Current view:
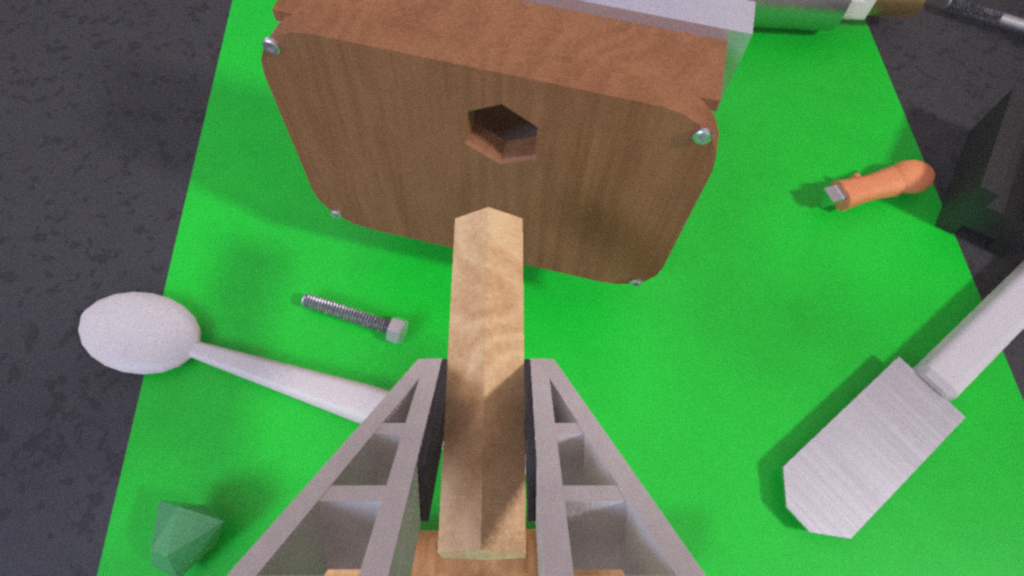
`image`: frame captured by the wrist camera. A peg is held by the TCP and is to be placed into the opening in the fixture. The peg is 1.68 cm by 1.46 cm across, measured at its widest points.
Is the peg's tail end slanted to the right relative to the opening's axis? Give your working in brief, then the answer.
Leading end at (489, 229)
50 mm back along its center line: (484, 456)
If it were straight, that would be at (421, 450)
The difference has a component of 61.5 px to the right
At about 5.4 px/mm, that's 61.5 / 5.4 = 11.4 mm
Its tail end leans asin(11.4 / 50) = 13° that way, so its leading end points to the left
Answer: Yes
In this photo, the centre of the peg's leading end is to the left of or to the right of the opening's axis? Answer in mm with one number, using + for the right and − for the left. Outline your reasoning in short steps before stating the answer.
Leading end at (489, 229), opening at (500, 136)
Gap along the axis ≈ 25.1 mm
Pushed straight in, it lands at (516, 143)
Its miss has a component of 16.8 px to the right
Scale that way ≈ 4.21 px/mm
Offset = 16.8 / 4.21 = 4.0 mm
Answer: 4.0
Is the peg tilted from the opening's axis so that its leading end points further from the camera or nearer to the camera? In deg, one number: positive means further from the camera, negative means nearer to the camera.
4
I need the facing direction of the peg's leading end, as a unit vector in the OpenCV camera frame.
[0.00, -0.88, 0.48]
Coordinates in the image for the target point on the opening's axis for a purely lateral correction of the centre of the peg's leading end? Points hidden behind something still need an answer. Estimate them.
(472, 222)
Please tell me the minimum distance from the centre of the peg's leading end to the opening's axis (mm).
4.0 mm
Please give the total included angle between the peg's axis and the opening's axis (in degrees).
14°
